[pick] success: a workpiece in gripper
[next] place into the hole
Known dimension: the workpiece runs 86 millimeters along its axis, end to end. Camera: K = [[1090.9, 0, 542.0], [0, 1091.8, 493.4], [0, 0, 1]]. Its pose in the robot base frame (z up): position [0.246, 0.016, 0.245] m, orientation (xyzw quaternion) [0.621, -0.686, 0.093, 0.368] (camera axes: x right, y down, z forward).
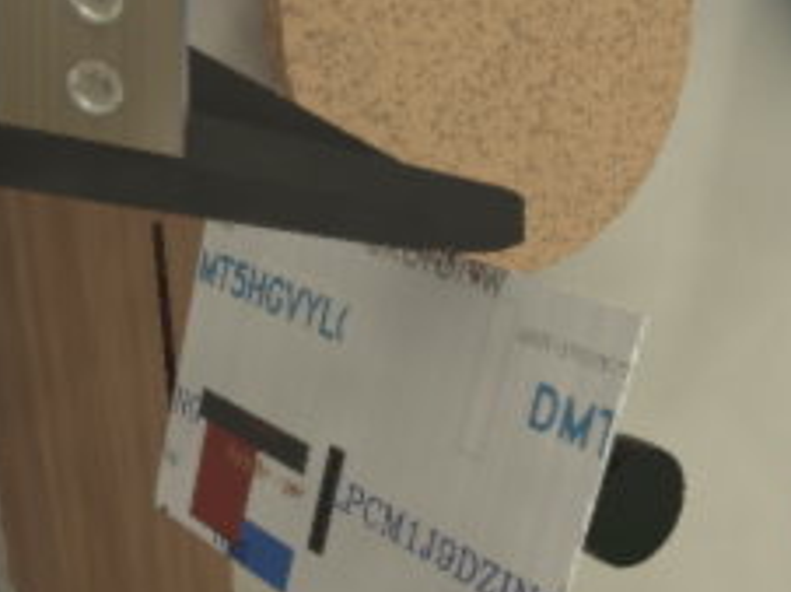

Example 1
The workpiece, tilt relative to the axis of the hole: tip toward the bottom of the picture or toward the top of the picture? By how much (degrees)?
up, 4 degrees

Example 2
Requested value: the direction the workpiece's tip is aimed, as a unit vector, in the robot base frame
[0.06, 0.13, -0.99]

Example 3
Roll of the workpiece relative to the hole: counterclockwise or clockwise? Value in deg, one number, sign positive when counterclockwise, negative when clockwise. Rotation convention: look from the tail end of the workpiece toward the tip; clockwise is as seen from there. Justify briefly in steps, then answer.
Across its tip, its midline runs from [157, 495] to [214, 184]
Matched to the hole, that would run from [193, 489] to [174, 181]
So it's rolled about 15° clockwise
So: -15

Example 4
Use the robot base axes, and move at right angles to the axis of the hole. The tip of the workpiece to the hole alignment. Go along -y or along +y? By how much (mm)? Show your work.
Move right ≈ 3.7 mm, along [0.05, -1.00, 0.00]
Move toward the bottom of the picture ≈ 11.6 mm, along [-1.00, -0.05, 0.00]
y: 3.7 × -1.0 + 11.6 × -0.05 = -4.3 mm
So: -y, 4.3 mm

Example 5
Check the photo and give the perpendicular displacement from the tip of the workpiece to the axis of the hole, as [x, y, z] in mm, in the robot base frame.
[-11.4, -4.3, 0.0]

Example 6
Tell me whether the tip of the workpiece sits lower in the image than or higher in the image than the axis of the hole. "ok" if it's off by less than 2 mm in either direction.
higher
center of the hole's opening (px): [171, 378]
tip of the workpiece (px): [184, 345]
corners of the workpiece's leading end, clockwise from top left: [212, 184], [217, 185], [159, 495], [154, 495]
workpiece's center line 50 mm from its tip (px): [380, 446]
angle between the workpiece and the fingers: 101 degrees
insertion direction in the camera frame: [-0.62, -0.33, 0.71]
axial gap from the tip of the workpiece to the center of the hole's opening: 19.7 mm
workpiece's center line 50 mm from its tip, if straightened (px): [336, 436]
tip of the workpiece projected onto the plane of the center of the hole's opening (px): [140, 318]
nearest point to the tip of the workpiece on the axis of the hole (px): [216, 408]
